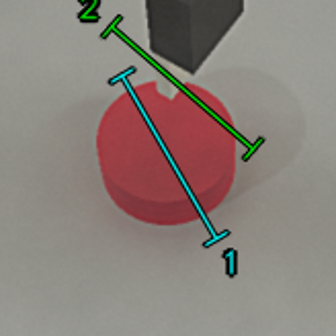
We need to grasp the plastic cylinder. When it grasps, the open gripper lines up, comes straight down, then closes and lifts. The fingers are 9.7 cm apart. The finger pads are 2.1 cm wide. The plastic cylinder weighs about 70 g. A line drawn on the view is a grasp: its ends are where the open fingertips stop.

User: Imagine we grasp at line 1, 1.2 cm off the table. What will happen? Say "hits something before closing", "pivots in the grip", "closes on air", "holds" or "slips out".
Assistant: holds
